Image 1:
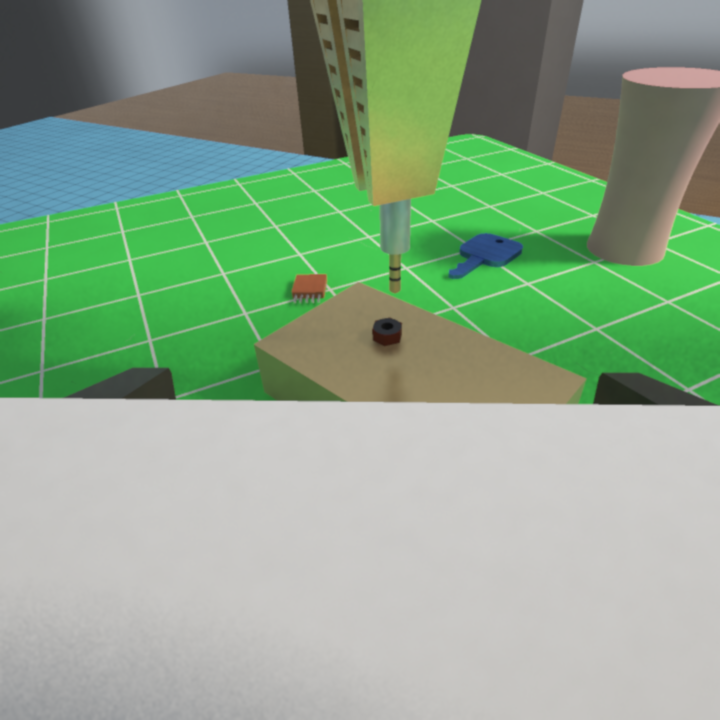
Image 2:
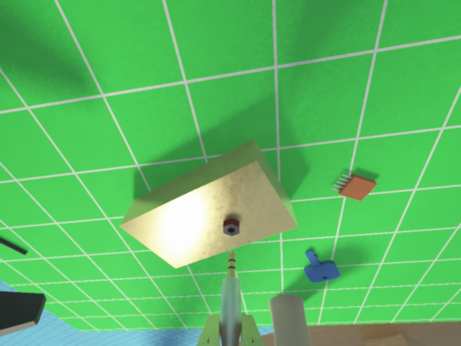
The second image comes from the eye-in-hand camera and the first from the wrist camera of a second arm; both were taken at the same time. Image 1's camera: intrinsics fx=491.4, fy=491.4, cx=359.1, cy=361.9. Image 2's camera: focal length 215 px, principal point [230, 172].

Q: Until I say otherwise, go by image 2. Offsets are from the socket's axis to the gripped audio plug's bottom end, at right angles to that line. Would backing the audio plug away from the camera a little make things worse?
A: Yes
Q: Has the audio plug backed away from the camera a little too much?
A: Yes
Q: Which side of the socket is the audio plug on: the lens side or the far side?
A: the far side
